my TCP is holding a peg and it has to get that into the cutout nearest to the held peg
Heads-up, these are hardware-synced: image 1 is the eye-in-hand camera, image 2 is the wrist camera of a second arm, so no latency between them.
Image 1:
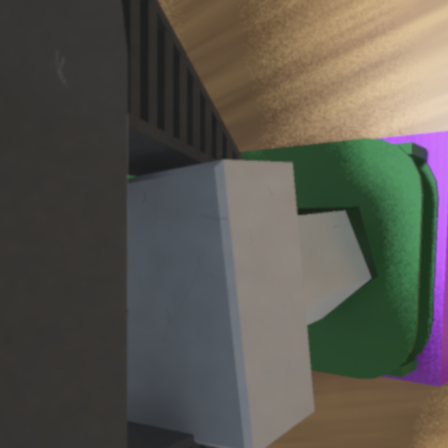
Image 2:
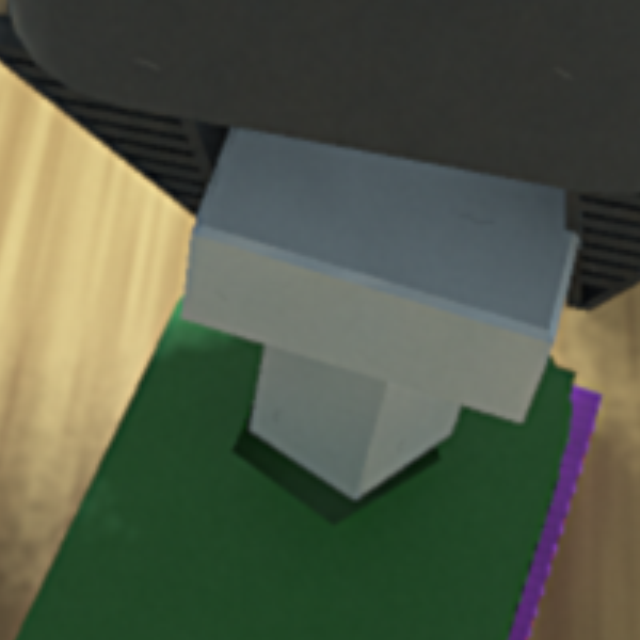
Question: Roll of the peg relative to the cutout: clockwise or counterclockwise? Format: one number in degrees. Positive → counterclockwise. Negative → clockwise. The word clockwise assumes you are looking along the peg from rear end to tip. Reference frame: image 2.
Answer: 4
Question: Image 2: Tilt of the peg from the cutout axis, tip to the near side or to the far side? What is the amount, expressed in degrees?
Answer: 1° to the far side
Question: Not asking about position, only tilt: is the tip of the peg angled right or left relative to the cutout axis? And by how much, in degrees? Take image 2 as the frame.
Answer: 5° left
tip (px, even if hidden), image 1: (318, 260)
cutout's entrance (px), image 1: (324, 255)
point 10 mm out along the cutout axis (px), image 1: (308, 256)
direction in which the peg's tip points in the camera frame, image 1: [0.60, -0.17, 0.78]
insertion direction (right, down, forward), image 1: [0.60, -0.07, 0.79]
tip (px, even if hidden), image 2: (348, 405)
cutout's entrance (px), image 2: (337, 425)
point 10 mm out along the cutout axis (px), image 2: (339, 393)
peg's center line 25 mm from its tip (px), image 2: (369, 324)
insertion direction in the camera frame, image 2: [-0.02, 0.64, 0.77]
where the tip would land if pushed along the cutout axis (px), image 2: (347, 422)
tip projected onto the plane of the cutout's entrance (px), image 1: (327, 260)
